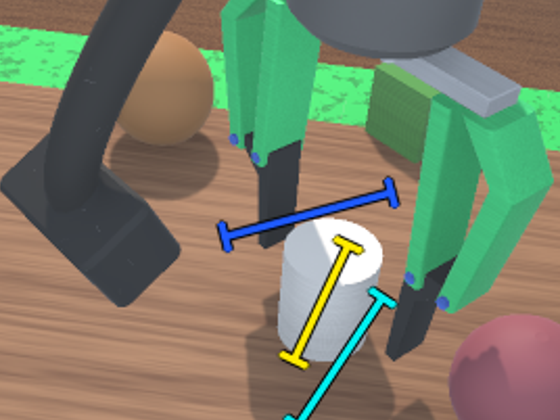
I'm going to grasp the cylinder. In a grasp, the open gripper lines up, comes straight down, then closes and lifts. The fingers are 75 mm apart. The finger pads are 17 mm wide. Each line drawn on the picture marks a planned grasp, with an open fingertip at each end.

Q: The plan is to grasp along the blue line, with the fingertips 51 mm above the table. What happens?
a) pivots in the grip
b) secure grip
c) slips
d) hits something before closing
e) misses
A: e
